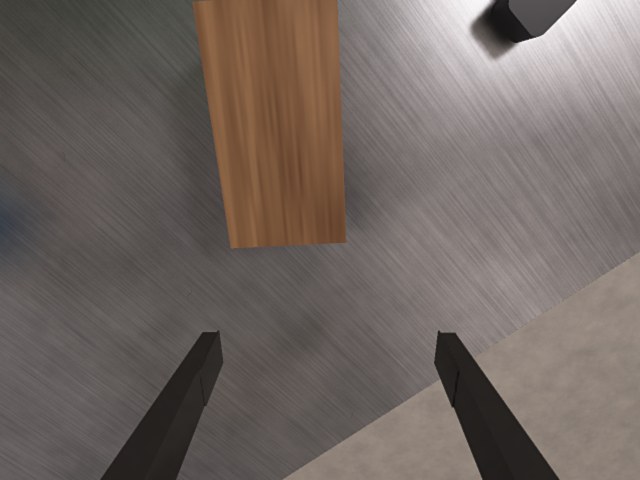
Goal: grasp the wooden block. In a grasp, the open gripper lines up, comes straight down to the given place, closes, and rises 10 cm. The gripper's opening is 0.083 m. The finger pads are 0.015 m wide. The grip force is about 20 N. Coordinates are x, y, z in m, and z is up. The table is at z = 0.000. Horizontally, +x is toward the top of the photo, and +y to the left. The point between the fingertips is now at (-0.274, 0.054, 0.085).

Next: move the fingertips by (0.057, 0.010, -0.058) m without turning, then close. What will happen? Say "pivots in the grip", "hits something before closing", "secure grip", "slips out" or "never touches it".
secure grip

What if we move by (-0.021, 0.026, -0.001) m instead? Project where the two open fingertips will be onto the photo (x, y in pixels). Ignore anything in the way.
(163, 387) and (365, 388)

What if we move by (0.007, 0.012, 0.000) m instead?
(188, 330) and (406, 331)
